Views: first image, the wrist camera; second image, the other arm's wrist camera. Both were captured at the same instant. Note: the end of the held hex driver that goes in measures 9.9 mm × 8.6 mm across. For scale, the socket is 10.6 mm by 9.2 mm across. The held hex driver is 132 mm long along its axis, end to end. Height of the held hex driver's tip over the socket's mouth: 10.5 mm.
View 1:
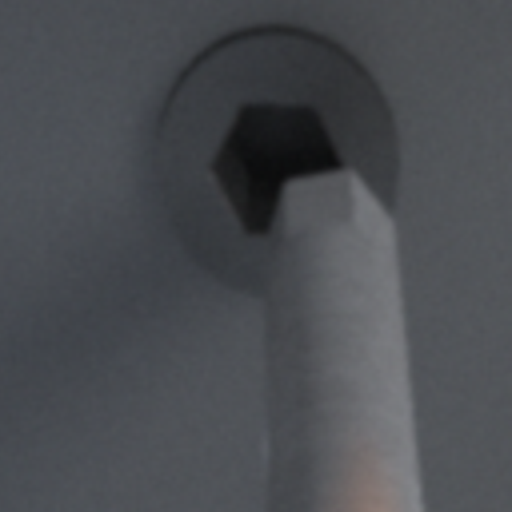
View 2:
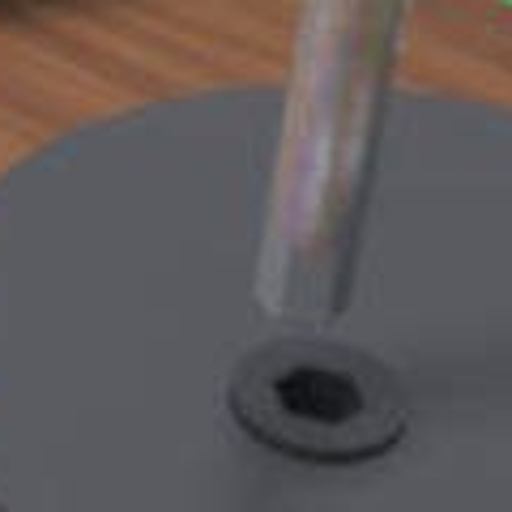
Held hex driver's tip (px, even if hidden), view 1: [328, 231]
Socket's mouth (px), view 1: [278, 173]
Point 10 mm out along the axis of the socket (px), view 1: [277, 226]
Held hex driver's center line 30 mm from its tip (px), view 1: [339, 436]
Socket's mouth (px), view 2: [320, 392]
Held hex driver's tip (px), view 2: [300, 304]
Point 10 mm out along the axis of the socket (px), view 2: [335, 318]
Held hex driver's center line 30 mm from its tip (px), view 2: [347, 49]
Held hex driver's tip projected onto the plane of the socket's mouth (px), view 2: [285, 383]
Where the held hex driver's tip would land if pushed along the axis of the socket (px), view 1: [327, 176]
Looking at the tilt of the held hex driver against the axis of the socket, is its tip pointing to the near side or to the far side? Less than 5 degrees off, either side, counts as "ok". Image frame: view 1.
ok
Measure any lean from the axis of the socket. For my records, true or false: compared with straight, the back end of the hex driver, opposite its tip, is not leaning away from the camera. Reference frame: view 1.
False
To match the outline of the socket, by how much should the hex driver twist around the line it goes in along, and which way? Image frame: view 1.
Clockwise, 12°.
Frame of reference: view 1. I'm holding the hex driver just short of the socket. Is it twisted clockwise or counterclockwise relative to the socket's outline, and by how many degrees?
Counterclockwise, 12 degrees.
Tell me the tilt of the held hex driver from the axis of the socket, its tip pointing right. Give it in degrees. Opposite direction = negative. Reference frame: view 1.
-1
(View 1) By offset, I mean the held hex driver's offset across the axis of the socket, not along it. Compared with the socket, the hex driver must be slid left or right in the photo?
Left
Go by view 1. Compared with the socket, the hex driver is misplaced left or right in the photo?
Right
